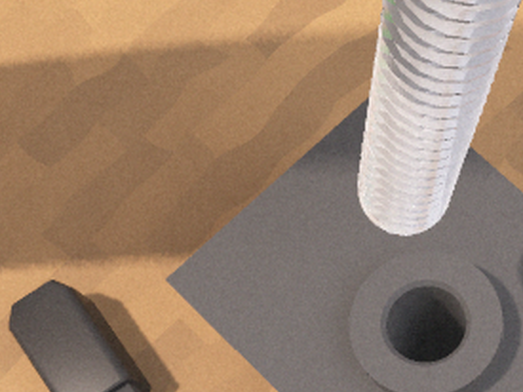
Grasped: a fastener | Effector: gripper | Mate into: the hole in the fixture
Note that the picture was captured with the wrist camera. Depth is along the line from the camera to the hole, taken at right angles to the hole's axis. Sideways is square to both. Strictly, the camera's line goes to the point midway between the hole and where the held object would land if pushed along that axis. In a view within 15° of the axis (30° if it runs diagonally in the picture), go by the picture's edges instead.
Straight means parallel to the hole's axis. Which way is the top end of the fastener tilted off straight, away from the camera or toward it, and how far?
Toward the camera, 5.8 degrees
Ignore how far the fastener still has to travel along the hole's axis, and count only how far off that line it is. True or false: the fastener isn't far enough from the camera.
False
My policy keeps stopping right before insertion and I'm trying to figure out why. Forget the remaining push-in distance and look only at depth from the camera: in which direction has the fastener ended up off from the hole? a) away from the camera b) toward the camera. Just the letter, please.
a
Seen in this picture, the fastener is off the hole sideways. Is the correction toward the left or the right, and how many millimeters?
Toward the left, 4 mm
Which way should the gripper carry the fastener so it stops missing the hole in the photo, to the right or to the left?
It should carry it to the left.
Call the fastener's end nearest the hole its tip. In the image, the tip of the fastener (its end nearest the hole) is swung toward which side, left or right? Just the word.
left
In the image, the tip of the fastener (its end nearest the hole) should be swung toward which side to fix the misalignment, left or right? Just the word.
right
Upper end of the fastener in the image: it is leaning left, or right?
right
